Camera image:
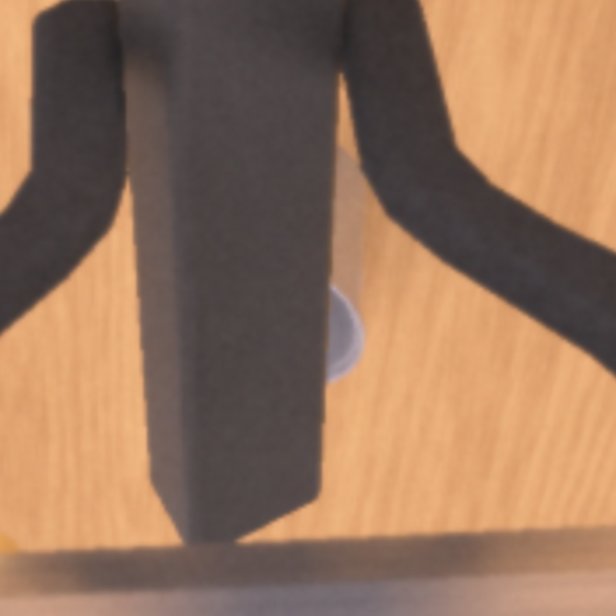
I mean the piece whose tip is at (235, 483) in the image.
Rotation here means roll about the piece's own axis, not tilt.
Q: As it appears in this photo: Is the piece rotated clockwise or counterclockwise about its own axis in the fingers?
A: Counterclockwise

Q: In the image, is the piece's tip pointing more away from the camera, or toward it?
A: Away

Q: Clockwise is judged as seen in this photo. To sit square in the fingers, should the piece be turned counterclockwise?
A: No

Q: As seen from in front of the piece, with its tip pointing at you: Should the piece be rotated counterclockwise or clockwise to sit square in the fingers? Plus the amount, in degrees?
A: Counterclockwise, 24.4 degrees

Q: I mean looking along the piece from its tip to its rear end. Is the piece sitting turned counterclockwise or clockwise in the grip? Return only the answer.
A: Clockwise
